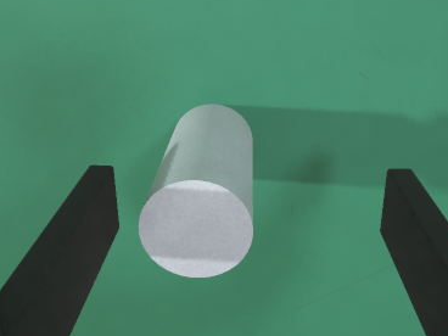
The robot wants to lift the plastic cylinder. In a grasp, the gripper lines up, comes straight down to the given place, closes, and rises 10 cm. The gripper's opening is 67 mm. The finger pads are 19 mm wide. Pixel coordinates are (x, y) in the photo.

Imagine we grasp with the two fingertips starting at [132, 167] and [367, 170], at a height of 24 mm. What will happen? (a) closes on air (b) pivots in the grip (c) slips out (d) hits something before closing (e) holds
e
